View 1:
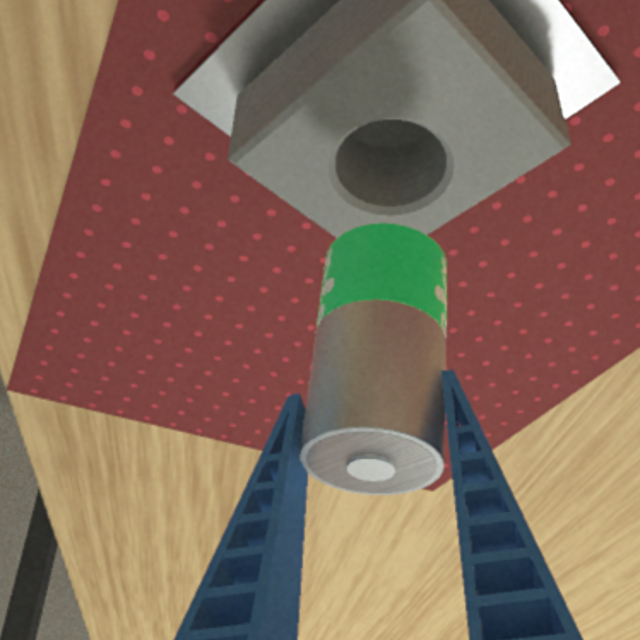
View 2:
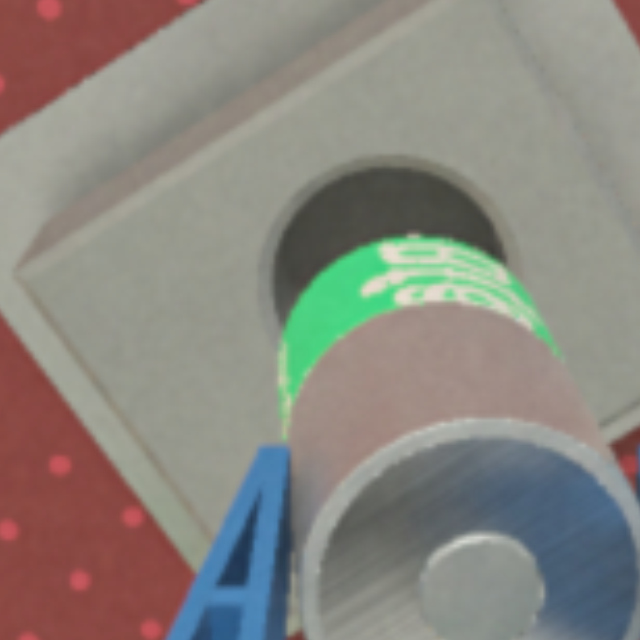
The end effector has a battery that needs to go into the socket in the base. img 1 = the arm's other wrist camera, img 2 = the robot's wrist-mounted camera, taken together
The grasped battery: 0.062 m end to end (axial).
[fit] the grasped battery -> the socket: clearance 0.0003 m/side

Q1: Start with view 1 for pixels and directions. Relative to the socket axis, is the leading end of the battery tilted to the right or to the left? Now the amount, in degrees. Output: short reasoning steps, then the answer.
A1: Leading end at (386, 265)
50 mm back along its center line: (374, 423)
If it were straight, that would be at (389, 424)
The difference has a component of 15.0 px to the left
At about 4.24 px/mm, that's 15.0 / 4.24 = 3.5 mm
Its rear end leans asin(3.5 / 50) = 4° that way, so its leading end points to the right
So: Right, 4°

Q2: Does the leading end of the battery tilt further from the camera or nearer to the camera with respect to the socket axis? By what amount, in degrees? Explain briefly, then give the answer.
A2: Leading end at (386, 265)
50 mm back along its center line: (374, 423)
If it were straight, that would be at (389, 424)
The difference has a component of 1.1 px nearer to the camera
At about 2.11 px/mm, that's 1.1 / 2.11 = 0.5 mm
Its rear end leans asin(0.5 / 50) = 1° that way, so its leading end points further from the camera
So: Further, 1°

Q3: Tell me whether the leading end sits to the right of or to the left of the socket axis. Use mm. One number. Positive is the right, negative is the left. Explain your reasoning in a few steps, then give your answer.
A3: Leading end at (386, 265), socket at (390, 170)
Gap along the axis ≈ 37.4 mm
Pushed straight in, it lands at (384, 171)
Its miss has a component of 6.7 px to the left
Scale that way ≈ 3.35 px/mm
Offset = 6.7 / 3.35 = 2.0 mm
So: -2.0
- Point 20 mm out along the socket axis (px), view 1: (392, 218)
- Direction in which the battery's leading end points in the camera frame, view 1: [0.06, -0.83, 0.56]
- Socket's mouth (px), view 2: (390, 287)
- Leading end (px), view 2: (413, 368)
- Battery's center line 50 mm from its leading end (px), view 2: (464, 539)
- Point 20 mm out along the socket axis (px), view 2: (393, 329)
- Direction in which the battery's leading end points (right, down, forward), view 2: [-0.12, -0.36, 0.93]
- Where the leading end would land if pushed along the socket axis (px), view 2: (405, 285)
